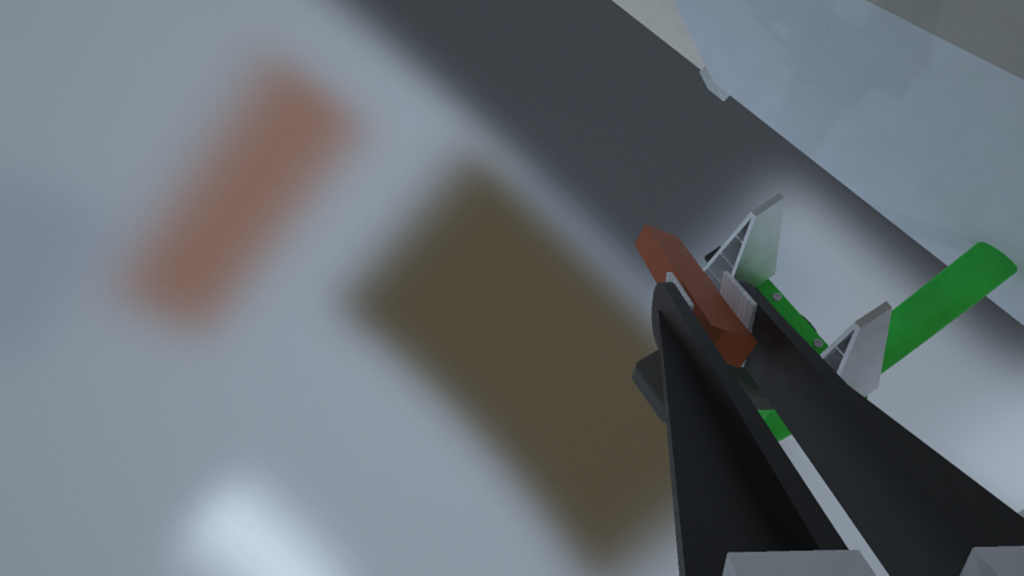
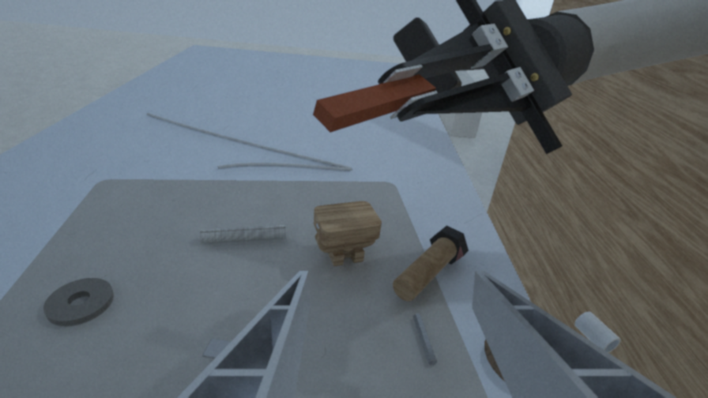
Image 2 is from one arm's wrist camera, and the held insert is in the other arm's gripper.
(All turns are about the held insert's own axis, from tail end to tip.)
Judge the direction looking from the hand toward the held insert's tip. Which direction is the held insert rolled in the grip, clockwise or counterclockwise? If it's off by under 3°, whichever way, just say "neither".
clockwise

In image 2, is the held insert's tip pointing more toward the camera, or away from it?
toward
